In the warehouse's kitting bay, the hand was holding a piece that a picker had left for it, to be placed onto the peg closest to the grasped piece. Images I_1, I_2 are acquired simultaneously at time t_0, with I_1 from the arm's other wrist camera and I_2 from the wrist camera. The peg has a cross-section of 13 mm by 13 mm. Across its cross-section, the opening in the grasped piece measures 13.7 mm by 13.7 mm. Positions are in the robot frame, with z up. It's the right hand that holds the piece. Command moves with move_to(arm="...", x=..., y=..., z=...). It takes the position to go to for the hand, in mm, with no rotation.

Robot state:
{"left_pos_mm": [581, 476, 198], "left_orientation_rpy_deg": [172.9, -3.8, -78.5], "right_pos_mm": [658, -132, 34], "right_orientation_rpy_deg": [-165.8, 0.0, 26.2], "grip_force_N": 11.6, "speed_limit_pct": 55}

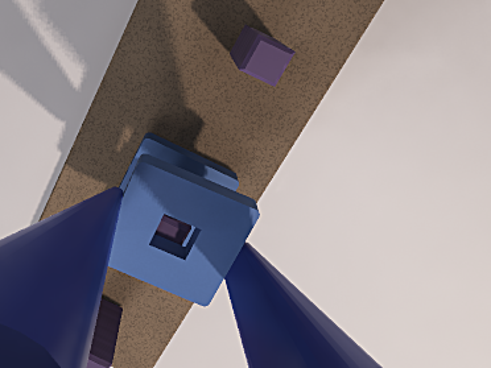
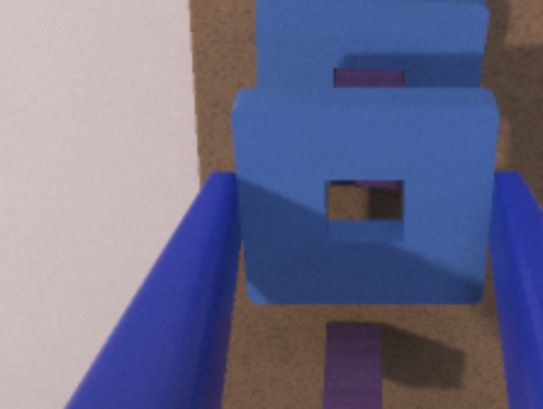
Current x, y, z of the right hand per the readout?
[658, -132, 34]

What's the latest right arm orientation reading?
[-165.8, 0.0, 26.2]

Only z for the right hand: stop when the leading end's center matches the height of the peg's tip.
move_to(arm="right", x=658, y=-132, z=34)
